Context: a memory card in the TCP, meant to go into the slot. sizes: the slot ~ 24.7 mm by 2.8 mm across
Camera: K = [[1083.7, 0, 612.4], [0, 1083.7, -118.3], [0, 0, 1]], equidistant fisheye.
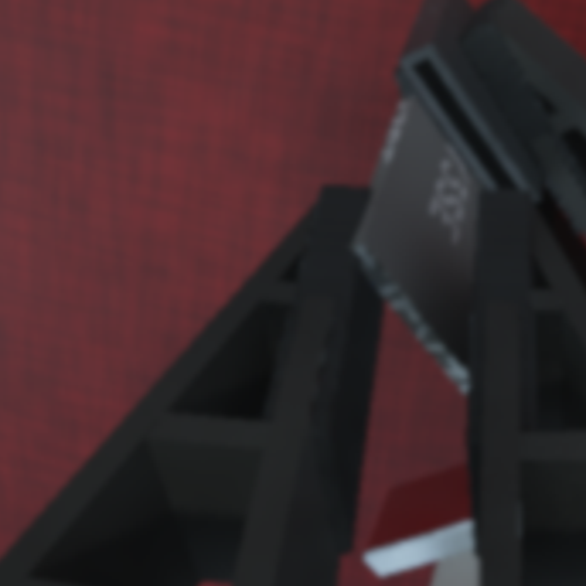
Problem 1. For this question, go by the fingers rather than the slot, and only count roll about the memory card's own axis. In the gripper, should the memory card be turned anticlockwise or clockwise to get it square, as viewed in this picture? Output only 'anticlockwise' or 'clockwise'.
clockwise
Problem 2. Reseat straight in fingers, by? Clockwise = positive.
+32°
